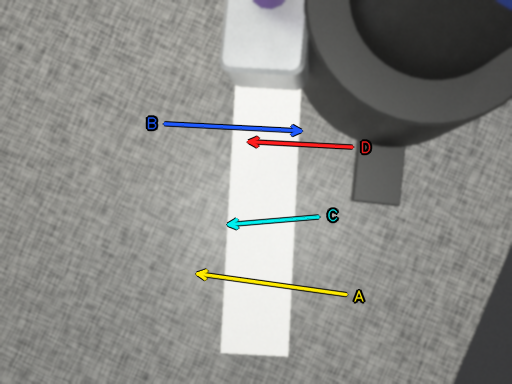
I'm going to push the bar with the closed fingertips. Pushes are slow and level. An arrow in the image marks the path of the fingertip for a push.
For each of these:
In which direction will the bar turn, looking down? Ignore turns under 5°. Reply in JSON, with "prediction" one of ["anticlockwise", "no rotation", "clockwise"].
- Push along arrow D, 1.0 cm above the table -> {"prediction": "anticlockwise"}
